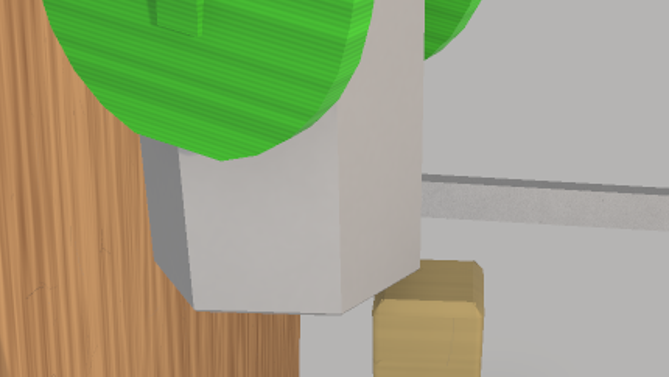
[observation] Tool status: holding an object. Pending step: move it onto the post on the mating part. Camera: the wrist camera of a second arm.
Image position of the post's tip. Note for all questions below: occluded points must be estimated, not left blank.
(429, 279)

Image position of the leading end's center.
(286, 267)

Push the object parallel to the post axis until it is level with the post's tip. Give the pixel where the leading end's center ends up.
(287, 278)

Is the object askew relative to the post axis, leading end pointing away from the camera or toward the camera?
toward

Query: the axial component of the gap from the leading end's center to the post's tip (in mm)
1
